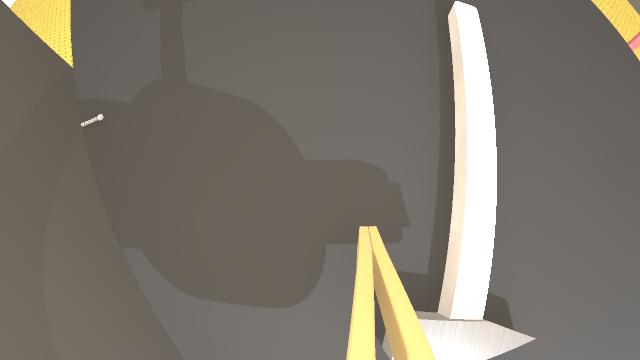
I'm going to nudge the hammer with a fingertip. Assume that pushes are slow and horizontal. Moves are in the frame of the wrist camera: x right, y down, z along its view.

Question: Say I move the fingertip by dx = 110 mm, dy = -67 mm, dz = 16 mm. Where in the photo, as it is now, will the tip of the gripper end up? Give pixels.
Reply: [514, 126]

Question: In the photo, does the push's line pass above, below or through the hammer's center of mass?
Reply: Above it

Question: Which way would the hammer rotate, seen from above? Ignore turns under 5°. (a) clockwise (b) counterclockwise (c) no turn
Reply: a
